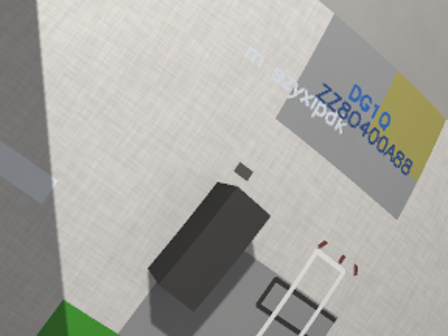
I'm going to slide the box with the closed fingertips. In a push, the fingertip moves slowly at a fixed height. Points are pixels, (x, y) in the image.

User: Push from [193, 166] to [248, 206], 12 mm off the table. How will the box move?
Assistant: It slides, and turns clockwise by about 35° (seen from above).
